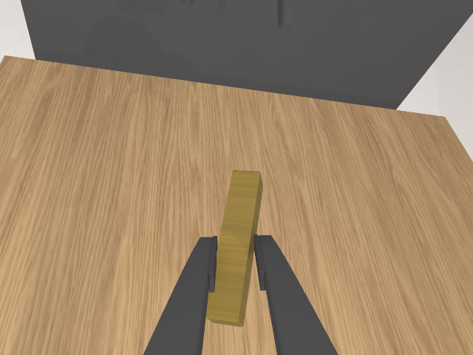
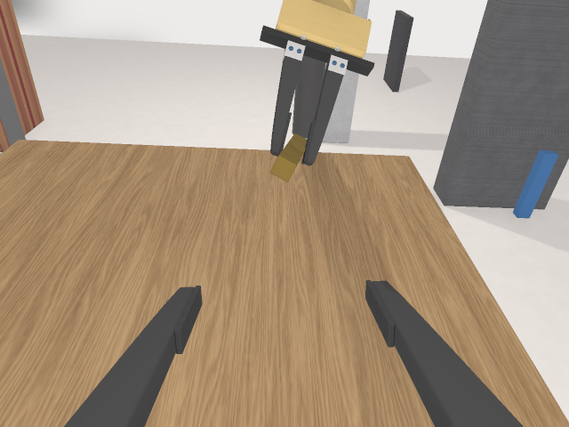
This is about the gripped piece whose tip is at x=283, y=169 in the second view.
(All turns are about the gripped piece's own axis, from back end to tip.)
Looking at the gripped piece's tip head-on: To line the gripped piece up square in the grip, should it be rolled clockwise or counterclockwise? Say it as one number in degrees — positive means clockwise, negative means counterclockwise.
-9
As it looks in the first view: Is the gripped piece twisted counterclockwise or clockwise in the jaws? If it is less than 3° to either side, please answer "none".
Counterclockwise
